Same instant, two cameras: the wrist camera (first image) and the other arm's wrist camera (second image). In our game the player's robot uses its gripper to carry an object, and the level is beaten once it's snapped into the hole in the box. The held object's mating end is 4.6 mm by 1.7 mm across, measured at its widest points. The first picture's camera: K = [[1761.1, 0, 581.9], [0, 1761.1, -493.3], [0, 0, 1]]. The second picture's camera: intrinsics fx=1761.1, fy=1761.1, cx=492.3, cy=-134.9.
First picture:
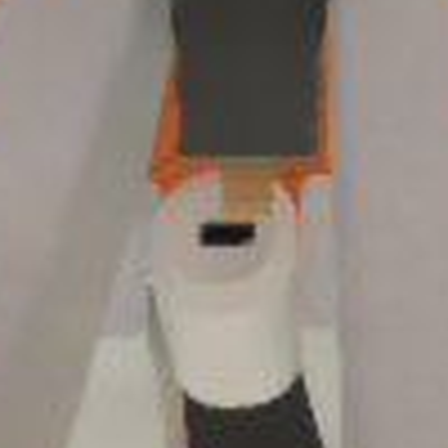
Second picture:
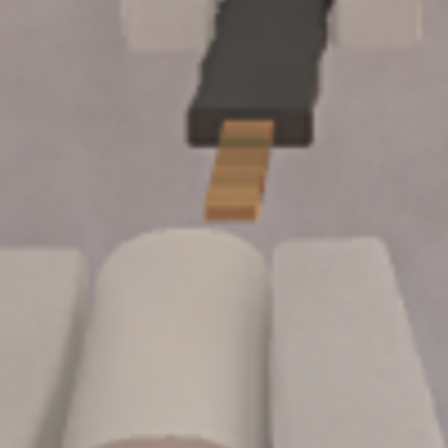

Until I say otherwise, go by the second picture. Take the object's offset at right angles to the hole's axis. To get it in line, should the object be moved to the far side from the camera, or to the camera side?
To the far side from the camera, 1.7 mm.
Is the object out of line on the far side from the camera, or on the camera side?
On the camera side, 1.7 mm.
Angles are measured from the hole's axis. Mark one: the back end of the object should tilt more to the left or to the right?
left
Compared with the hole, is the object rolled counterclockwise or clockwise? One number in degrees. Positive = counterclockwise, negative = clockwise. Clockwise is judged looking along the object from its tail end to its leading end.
0.0
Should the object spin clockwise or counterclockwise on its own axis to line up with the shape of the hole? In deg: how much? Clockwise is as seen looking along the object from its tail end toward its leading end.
0.0°
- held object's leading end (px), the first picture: (246, 207)
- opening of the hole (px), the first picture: (227, 233)
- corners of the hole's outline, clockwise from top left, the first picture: (200, 223), (255, 221), (253, 244), (198, 246)
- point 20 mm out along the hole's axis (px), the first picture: (211, 142)
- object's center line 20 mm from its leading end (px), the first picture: (248, 109)
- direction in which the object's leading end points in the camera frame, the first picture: [-0.14, 0.70, 0.70]
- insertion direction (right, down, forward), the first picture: [-0.07, 0.70, 0.71]
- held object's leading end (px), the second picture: (230, 213)
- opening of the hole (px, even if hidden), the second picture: (194, 288)
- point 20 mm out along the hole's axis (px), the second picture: (208, 167)
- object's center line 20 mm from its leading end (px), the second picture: (254, 105)
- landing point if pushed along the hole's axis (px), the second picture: (225, 272)
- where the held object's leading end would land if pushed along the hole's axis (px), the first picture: (252, 247)
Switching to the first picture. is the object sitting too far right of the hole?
yes
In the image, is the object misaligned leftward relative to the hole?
No
